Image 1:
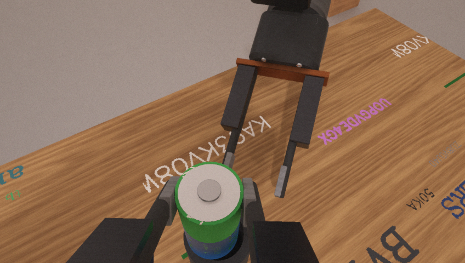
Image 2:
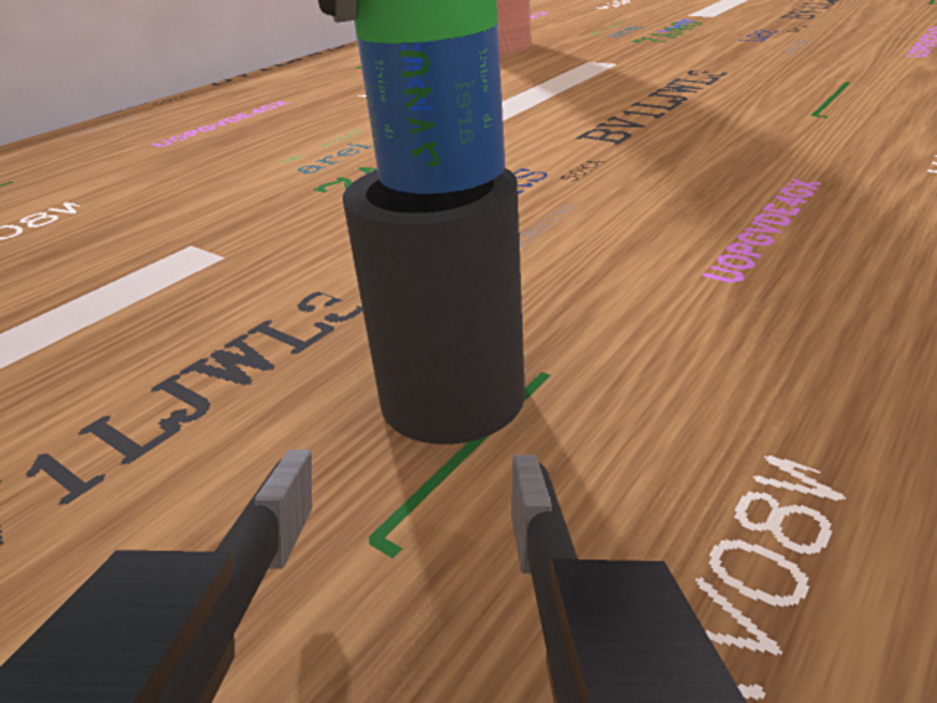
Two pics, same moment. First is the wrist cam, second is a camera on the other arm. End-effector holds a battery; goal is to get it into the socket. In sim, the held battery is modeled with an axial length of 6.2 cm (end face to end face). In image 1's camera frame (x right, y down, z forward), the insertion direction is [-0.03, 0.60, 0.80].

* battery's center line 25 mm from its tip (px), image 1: (211, 218)
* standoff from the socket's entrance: 3.6 mm
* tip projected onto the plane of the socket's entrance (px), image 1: (212, 234)
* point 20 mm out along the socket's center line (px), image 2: (421, 109)
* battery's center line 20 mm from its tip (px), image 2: (433, 91)
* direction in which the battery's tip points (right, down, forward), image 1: [-0.03, 0.60, 0.80]
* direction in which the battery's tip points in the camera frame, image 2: [0.08, 0.83, 0.55]
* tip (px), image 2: (441, 170)
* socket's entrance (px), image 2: (429, 187)
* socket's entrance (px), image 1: (218, 233)
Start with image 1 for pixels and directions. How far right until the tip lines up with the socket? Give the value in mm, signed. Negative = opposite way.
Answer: 3.9
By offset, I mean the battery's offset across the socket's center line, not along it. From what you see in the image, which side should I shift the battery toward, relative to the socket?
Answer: The right
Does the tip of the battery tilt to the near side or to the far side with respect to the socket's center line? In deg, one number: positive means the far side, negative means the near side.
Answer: 0
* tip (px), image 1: (212, 232)
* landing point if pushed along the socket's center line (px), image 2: (443, 183)
